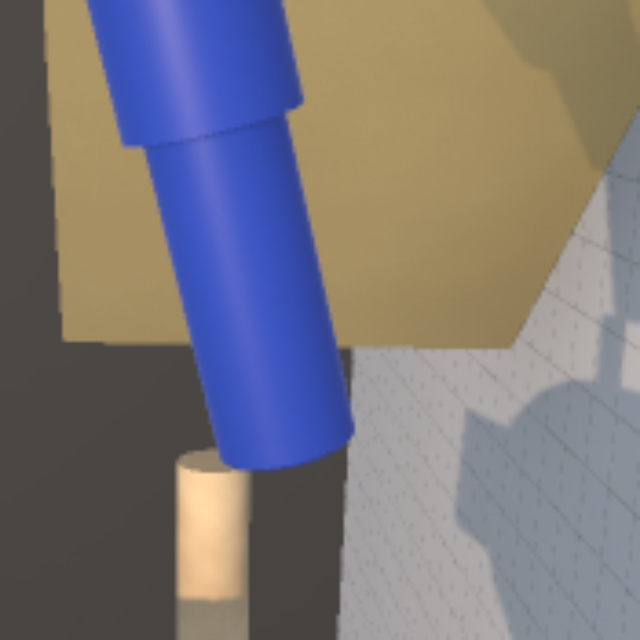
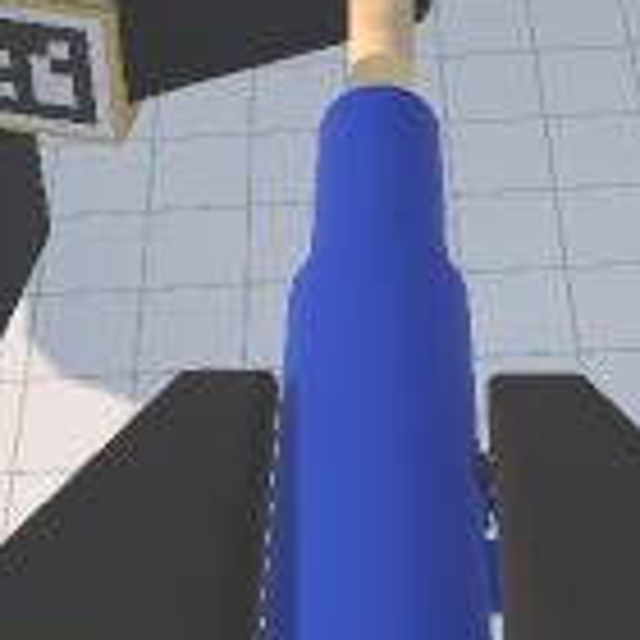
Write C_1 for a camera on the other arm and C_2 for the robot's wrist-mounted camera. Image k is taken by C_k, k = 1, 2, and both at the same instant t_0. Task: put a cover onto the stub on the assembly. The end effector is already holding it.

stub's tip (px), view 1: (214, 461)
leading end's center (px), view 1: (288, 445)
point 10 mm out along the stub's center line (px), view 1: (215, 325)
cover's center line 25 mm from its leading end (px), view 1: (207, 101)
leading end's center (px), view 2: (379, 136)
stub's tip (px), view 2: (381, 77)
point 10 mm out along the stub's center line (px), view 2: (382, 166)
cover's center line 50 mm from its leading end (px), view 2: (376, 584)
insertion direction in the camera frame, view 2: [0.03, -0.64, 0.77]
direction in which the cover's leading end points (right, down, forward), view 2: [0.04, -0.44, 0.90]
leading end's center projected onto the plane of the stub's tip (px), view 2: (379, 125)
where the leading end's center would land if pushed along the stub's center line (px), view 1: (287, 462)
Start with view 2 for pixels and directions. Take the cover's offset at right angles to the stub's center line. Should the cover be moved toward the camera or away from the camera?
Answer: toward the camera
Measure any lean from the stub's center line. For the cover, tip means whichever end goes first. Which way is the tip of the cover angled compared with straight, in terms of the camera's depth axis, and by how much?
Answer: Away from the camera, 13.5°
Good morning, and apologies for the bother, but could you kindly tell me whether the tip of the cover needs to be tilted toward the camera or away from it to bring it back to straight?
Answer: Toward
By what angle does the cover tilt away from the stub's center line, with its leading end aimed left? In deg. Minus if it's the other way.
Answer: -0.2
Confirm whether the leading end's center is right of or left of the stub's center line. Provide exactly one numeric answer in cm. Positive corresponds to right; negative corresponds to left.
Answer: -0.02
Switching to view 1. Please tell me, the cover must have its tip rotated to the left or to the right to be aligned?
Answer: To the left.
